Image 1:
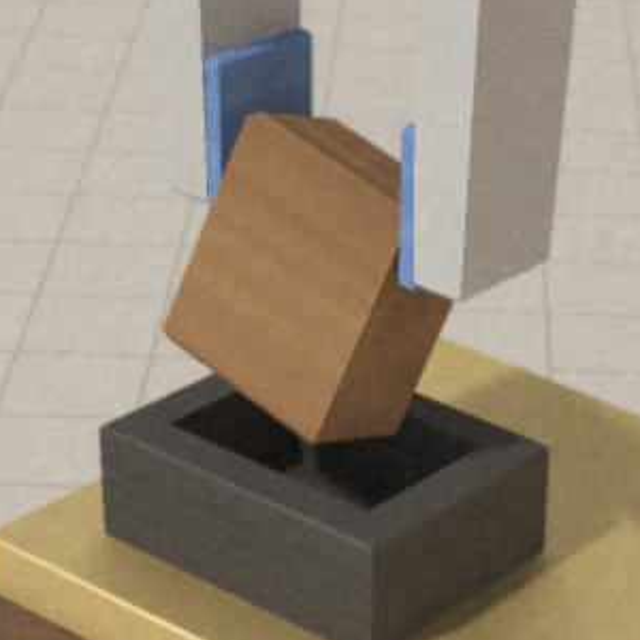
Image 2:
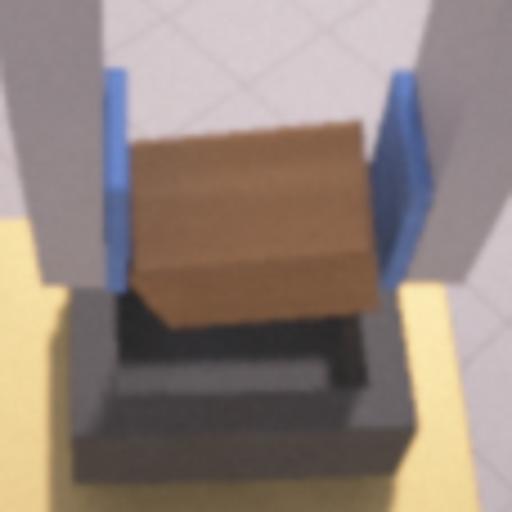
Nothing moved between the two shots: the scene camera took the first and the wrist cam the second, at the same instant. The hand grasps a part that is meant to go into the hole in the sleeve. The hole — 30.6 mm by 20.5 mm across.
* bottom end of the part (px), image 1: x=276, y=388
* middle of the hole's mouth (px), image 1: x=325, y=434
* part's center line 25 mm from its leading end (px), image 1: x=357, y=195
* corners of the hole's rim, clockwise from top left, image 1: x=168, y=423, x=288, y=365, x=482, y=446, x=367, y=511
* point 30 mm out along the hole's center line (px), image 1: x=325, y=196
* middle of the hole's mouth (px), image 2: x=239, y=317
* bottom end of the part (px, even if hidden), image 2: x=271, y=260
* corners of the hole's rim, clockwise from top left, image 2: x=113, y=249, x=351, y=245, x=370, y=387, x=117, y=394
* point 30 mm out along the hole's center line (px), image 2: x=261, y=175
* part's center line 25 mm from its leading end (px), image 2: x=249, y=207
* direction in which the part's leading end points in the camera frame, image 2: [0.20, 0.25, 0.95]
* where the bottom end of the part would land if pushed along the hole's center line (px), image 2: x=266, y=287
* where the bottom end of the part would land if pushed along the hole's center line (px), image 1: x=277, y=437

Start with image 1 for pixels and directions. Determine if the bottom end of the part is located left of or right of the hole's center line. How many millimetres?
left, 5.6 mm

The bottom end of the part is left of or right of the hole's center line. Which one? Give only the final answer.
left

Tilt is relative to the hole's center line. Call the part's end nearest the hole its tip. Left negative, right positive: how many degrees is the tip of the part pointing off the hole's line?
-22°

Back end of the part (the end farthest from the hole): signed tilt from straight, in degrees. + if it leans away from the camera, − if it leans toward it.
6°

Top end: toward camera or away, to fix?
toward
